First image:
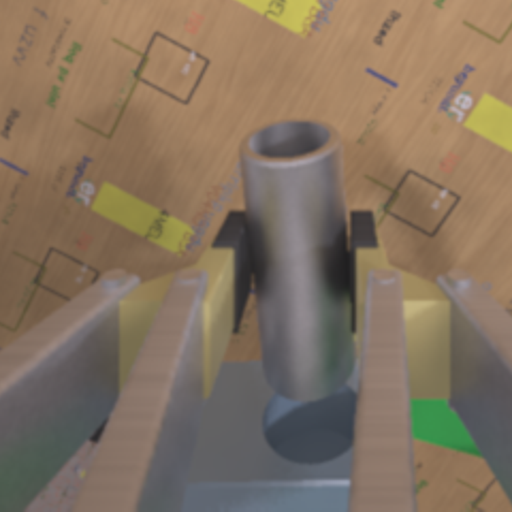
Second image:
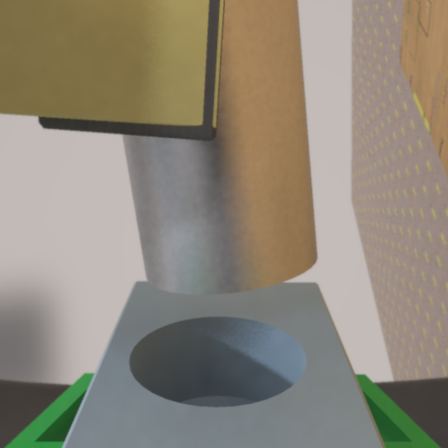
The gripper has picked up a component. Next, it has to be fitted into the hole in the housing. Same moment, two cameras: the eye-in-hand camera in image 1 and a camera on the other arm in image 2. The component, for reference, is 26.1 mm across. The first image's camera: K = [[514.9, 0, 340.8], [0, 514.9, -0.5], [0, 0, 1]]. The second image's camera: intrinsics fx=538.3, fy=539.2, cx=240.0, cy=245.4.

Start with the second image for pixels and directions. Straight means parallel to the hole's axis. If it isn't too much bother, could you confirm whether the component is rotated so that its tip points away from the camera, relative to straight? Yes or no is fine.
No
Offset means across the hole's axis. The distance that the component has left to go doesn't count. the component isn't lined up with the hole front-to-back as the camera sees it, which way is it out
back, away from the camera
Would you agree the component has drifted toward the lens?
No
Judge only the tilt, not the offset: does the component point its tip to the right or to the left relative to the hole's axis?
Right
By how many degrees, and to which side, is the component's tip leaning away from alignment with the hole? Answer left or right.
7 degrees, right
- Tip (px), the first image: [309, 357]
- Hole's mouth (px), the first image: [313, 415]
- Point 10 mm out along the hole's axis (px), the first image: [312, 381]
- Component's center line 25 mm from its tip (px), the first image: [302, 278]
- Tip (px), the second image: [231, 262]
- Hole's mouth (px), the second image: [218, 354]
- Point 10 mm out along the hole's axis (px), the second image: [218, 297]
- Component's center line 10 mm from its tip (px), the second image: [223, 198]
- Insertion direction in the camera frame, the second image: [-0.02, 0.95, 0.31]
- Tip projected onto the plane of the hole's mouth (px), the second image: [230, 352]
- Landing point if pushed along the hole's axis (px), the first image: [311, 409]
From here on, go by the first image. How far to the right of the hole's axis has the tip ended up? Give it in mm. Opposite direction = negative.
-1
